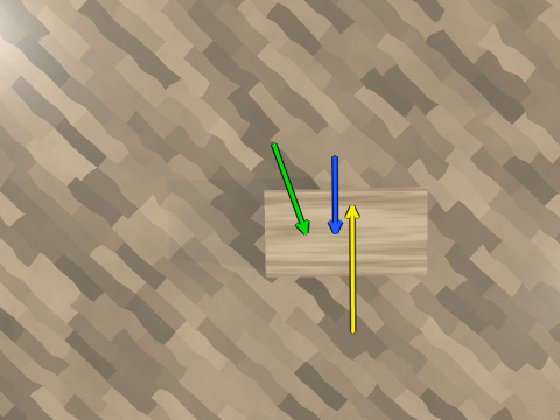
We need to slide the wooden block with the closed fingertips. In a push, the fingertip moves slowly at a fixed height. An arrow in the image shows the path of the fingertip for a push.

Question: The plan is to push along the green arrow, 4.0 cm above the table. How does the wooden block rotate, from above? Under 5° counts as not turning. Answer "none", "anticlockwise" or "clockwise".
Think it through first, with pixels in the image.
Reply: The push goes from [273, 144] to [305, 232].
In the image, it goes mostly down.
The center of mass is at [339, 233].
The push's line passes left of the center of mass.
Pushing down, left of the center of mass, turns it counterclockwise.
Answer: anticlockwise
